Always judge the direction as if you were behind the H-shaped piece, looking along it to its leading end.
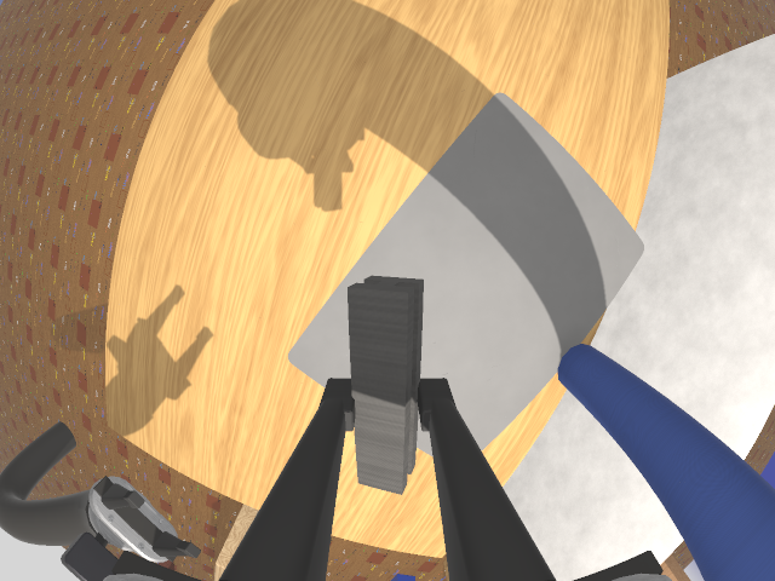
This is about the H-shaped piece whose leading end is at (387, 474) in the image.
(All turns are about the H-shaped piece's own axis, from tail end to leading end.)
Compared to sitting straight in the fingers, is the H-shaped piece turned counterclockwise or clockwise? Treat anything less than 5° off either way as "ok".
clockwise
